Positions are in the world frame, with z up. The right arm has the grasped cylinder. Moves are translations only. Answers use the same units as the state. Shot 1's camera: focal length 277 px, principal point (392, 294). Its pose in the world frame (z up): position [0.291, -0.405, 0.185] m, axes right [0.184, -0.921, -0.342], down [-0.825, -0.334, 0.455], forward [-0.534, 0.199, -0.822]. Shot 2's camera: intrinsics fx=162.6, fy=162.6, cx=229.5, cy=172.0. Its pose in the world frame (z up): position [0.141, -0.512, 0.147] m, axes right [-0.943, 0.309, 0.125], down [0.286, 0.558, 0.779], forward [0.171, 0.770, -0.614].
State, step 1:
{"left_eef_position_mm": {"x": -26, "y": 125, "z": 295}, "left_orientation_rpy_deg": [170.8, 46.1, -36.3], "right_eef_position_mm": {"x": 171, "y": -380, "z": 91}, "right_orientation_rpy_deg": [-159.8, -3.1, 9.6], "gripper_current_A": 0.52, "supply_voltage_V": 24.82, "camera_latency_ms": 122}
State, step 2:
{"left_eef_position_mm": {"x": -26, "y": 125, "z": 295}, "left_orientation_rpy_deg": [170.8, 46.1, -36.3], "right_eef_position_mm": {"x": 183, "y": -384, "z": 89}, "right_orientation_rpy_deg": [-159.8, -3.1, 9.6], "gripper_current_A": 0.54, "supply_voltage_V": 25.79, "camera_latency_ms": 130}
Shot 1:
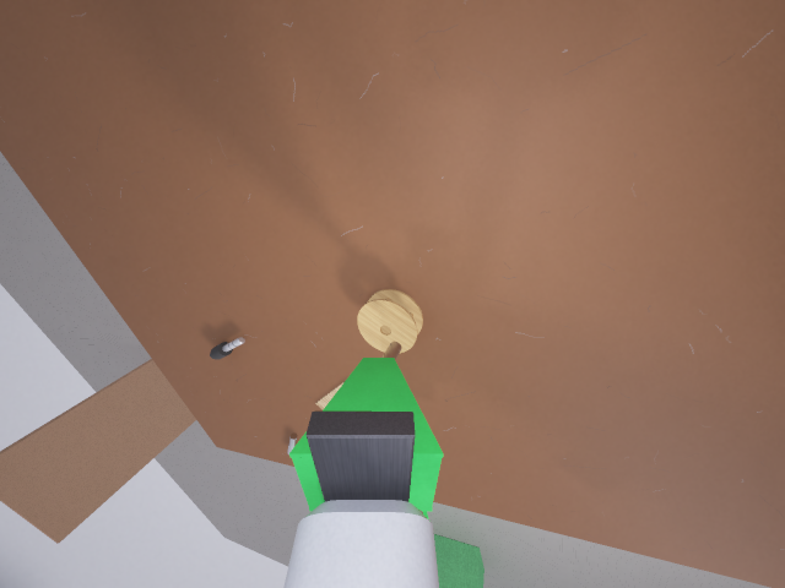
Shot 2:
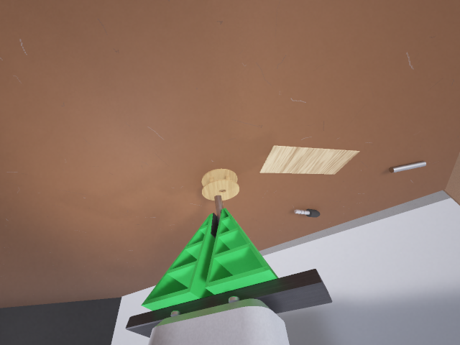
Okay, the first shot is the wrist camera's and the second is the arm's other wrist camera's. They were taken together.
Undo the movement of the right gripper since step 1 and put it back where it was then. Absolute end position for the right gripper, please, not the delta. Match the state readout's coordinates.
{"x": 171, "y": -380, "z": 91}
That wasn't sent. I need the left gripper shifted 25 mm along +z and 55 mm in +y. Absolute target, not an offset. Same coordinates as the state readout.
{"x": -26, "y": 180, "z": 320}
